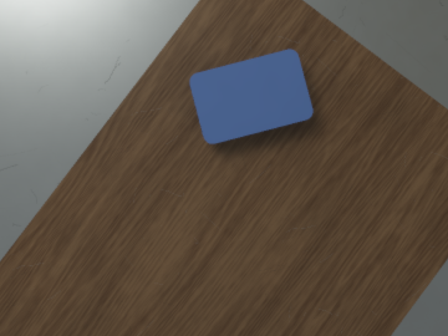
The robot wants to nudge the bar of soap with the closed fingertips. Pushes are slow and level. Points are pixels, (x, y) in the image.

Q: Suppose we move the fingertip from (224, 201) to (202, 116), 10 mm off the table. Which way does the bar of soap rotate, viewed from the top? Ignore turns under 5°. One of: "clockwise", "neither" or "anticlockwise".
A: clockwise
